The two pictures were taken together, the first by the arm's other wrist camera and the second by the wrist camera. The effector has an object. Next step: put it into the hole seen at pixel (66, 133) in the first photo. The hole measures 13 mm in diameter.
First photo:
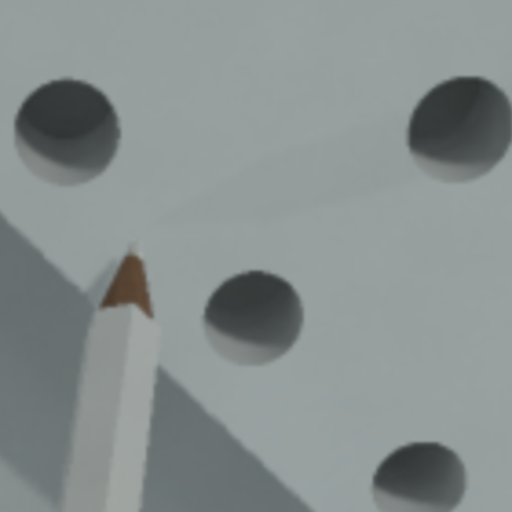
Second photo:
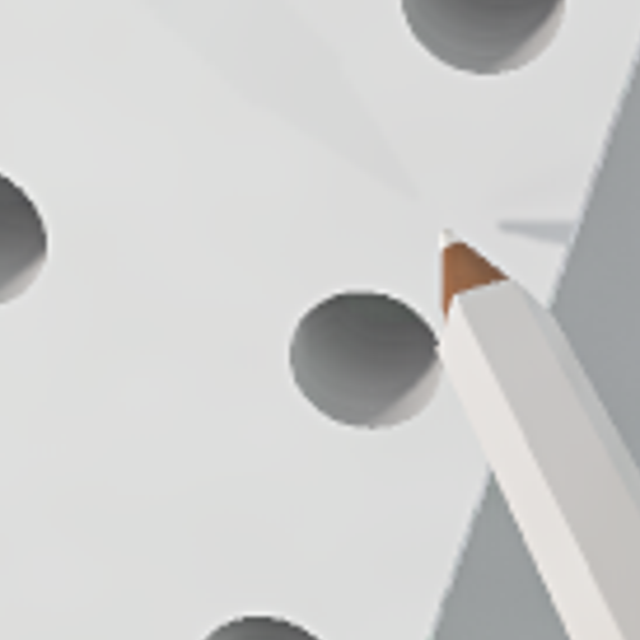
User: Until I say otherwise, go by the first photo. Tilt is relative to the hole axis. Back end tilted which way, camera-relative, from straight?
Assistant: Away from the camera.
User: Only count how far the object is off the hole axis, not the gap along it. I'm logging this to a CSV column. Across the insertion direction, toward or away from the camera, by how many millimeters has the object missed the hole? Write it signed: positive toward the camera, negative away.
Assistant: -13
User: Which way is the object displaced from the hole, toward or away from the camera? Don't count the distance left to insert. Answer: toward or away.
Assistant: away
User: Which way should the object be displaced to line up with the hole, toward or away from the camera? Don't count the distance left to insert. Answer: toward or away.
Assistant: toward
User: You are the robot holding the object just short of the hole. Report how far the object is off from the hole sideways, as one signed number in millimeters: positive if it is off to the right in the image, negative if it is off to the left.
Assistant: +7 mm
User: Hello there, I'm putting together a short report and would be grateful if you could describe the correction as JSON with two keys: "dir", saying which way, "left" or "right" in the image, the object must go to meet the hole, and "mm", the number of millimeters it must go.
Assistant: {"dir": "left", "mm": 7}
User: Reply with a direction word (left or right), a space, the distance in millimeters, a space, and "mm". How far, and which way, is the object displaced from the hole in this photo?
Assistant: right 7 mm
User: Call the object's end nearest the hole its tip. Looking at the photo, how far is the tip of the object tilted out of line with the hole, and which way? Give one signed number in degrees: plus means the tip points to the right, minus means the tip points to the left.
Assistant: 8°
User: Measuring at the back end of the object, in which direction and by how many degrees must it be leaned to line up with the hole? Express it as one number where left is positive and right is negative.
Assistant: -8°
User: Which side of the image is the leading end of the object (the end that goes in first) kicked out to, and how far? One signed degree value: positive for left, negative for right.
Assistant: -8°
